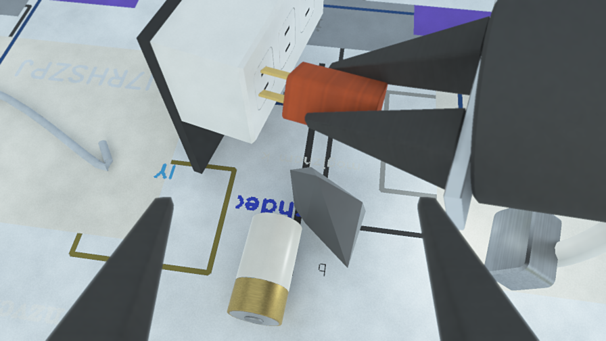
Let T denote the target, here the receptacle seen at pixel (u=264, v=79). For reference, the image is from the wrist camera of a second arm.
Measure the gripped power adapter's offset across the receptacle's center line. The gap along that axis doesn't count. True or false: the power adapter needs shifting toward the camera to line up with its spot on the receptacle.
False
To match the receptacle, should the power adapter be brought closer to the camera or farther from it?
Farther
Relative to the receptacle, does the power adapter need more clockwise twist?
No.
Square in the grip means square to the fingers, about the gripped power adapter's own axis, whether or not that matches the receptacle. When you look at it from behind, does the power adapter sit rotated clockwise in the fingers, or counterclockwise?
clockwise
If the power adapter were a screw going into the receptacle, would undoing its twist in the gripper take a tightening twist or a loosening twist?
It would take a loosening twist of 27 degrees.
